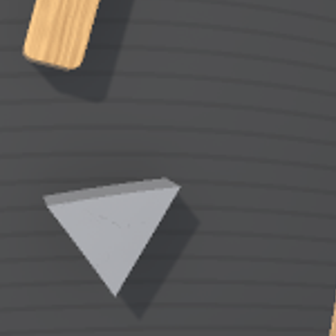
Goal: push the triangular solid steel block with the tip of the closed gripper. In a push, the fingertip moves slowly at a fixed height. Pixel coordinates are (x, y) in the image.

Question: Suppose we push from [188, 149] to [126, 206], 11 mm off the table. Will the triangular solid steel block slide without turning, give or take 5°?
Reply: No
